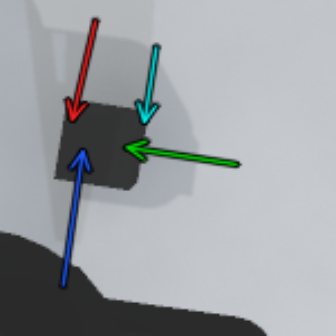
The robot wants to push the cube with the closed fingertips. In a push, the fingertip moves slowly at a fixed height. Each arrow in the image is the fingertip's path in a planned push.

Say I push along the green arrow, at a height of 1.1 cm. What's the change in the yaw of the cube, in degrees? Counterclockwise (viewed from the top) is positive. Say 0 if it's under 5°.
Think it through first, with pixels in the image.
The push goes from (237, 164) to (127, 147).
In the image, it goes mostly left.
The center of mass is at (102, 143).
The push's line passes through the center of mass.
Pushing left, through the center of mass, slides it with almost no turn.
Answer: 0
